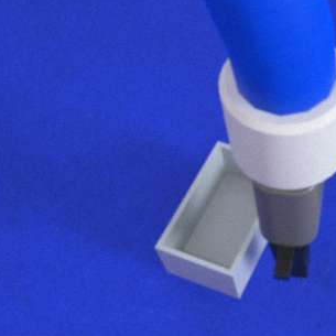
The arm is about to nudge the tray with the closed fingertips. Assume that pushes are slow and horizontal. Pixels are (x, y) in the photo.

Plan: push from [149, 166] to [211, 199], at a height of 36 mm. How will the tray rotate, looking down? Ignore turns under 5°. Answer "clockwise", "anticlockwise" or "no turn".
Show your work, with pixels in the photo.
In the photo, it goes mostly right.
The center of mass is at [229, 221]. Projected to the push's height, it's at [225, 208].
The push's line passes through the center of mass.
Pushing right, through the center of mass, slides it with almost no turn.
Answer: no turn
